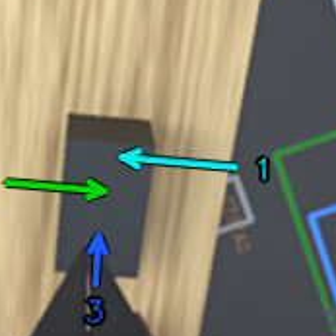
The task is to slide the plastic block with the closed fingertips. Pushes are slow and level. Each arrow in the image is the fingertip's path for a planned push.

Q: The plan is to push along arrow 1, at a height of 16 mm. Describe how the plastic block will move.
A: It slides, and turns counterclockwise by about 20° (seen from above).
